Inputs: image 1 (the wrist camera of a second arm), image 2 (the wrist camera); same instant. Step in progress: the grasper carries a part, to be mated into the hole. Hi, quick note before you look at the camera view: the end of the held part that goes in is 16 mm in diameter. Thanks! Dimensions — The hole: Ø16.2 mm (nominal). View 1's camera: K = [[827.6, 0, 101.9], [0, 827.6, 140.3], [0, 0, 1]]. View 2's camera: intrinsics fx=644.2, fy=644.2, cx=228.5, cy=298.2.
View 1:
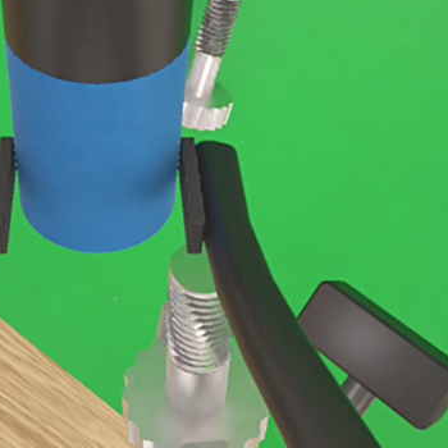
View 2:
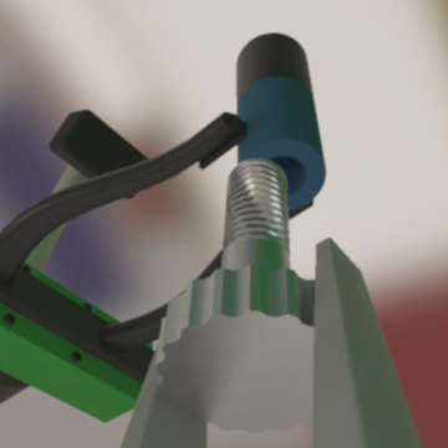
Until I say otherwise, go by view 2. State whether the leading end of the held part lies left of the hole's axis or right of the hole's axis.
left

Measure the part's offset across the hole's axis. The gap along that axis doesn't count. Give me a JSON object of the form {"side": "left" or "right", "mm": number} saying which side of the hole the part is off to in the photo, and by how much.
{"side": "left", "mm": 7.2}

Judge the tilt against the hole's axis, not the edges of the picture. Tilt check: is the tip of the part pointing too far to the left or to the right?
right

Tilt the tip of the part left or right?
Left

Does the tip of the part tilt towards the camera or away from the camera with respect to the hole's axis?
away

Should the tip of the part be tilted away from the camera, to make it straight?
No

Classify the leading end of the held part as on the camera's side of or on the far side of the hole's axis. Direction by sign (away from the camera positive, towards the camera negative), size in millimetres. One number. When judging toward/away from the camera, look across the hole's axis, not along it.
-23.5

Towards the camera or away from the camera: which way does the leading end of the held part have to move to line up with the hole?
away
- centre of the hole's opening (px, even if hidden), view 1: [97, 192]
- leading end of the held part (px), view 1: [203, 266]
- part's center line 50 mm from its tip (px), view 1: [195, 388]
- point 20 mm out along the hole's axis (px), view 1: [97, 260]
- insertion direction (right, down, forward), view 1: [0.00, -0.73, -0.69]
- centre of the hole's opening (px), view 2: [281, 177]
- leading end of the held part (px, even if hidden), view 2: [257, 182]
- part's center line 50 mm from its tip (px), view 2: [255, 325]
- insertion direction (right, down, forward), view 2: [0.00, -0.74, 0.67]
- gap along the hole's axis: 32.3 mm
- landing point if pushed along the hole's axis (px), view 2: [253, 114]
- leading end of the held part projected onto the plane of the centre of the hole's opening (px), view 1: [218, 161]

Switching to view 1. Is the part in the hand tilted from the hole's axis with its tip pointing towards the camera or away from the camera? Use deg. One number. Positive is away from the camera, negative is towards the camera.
0
